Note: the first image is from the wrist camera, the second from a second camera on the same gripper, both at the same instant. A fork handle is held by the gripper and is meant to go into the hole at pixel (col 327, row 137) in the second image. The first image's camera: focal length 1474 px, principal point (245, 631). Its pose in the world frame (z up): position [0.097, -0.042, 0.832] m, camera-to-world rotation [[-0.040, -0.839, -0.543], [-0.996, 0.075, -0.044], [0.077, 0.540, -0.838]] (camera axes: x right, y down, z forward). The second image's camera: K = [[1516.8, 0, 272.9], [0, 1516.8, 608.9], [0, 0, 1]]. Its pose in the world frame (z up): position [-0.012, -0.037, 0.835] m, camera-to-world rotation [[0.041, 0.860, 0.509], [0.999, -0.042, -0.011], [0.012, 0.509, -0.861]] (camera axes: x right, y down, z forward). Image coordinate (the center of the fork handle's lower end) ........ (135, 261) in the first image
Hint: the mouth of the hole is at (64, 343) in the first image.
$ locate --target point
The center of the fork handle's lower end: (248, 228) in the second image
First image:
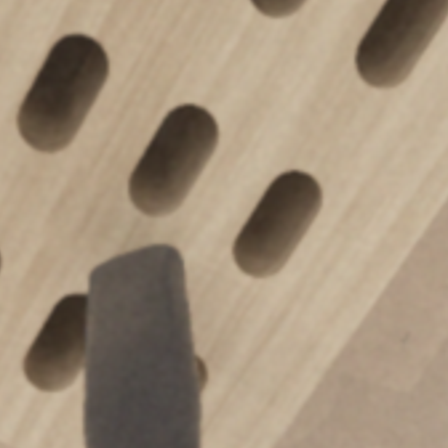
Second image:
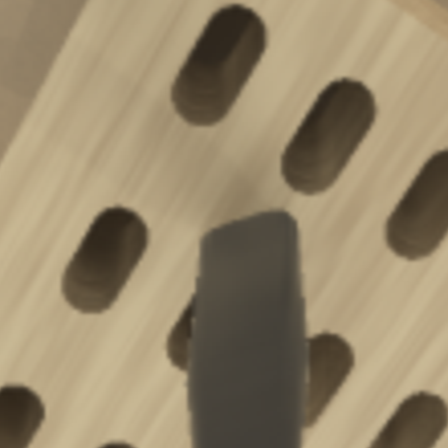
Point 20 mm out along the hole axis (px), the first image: (60, 410)
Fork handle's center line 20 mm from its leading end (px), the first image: (137, 321)
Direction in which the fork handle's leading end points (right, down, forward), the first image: [-0.08, -0.54, 0.84]
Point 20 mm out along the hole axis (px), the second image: (336, 185)
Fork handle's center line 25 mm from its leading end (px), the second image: (248, 299)
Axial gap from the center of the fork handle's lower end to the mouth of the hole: 0.1 mm
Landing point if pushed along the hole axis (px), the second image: (248, 227)
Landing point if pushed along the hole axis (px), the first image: (135, 260)
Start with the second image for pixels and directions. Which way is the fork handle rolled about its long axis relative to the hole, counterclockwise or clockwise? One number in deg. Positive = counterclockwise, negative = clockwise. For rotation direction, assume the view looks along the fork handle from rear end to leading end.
-41
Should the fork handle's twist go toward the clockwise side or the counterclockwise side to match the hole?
counterclockwise
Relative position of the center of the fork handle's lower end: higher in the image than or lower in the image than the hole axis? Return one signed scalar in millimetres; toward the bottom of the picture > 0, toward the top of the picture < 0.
+10.3
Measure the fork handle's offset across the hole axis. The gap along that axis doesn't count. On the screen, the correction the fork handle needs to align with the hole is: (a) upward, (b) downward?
(a) upward
